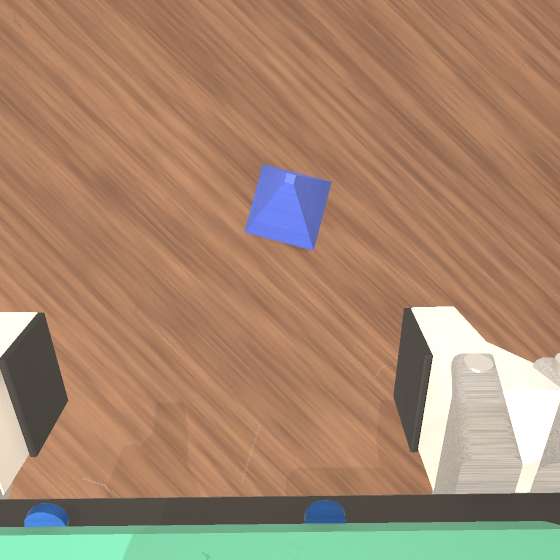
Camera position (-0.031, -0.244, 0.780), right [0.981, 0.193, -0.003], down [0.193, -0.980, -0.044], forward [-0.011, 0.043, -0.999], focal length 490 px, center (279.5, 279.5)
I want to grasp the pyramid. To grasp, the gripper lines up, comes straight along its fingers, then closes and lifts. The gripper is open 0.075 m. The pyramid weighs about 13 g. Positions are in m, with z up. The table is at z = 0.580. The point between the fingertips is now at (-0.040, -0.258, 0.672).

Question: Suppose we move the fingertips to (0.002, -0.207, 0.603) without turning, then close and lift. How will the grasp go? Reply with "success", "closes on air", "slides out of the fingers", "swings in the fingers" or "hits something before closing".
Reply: hits something before closing

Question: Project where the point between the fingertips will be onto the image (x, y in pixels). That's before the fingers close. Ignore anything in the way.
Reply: (389, 218)

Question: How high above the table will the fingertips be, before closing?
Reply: 0.023 m

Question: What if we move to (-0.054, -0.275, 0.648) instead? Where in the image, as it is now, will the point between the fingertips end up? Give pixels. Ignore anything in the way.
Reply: (174, 397)

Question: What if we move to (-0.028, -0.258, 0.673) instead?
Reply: (281, 367)

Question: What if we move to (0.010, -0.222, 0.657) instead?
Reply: (455, 246)

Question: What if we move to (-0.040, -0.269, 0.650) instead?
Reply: (228, 387)
